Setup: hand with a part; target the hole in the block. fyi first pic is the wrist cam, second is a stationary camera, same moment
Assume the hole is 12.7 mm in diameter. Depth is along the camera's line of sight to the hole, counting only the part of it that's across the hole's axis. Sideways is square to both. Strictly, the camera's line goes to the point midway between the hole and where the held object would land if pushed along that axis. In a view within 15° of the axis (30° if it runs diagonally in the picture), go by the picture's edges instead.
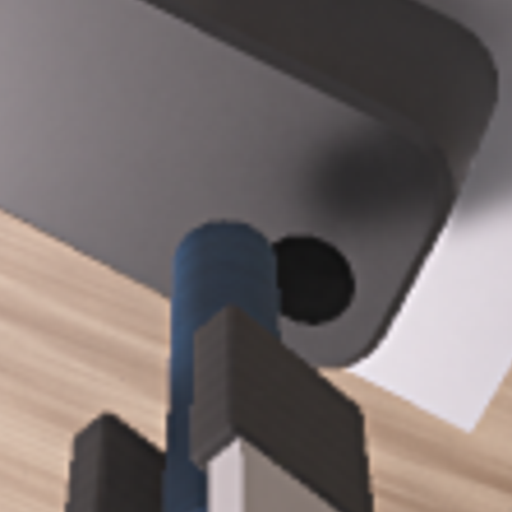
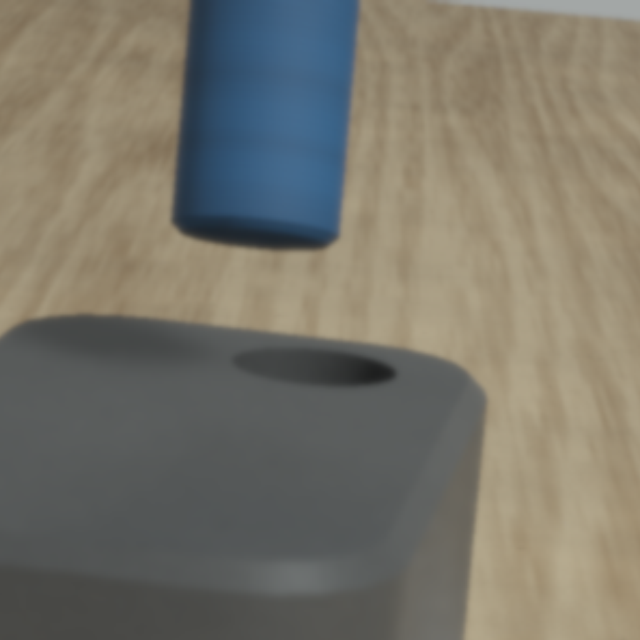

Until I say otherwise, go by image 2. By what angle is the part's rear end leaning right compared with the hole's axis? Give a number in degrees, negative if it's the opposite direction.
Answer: 0

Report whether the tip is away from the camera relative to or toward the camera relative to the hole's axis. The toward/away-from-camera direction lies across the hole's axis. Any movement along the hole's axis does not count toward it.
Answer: Toward

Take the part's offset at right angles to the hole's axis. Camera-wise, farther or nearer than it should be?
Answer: Nearer

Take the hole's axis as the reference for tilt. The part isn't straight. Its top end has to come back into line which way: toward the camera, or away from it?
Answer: toward

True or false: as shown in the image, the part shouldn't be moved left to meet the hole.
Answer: True
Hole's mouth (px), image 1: [306, 280]
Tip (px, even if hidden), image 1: [224, 261]
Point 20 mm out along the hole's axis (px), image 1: [261, 358]
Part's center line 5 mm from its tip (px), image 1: [225, 284]
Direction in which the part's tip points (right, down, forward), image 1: [0.00, -0.49, 0.87]
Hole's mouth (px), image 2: [314, 366]
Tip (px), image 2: [254, 239]
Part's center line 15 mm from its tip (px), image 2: [272, 34]
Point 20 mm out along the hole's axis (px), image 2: [335, 105]
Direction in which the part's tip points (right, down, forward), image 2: [-0.08, 1.00, -0.03]
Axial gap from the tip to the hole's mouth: 11.0 mm
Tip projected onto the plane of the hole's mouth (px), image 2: [243, 386]
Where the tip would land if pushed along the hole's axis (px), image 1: [251, 222]

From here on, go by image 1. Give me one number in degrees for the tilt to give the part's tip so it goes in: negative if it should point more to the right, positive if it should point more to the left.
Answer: -18°

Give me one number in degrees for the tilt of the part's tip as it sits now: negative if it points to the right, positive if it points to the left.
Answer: +18°
